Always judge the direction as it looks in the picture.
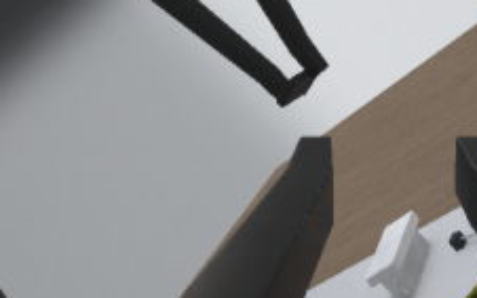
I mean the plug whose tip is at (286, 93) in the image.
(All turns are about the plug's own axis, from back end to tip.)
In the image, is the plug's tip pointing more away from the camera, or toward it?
toward
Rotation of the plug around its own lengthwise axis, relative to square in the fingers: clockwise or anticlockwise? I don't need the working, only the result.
anticlockwise
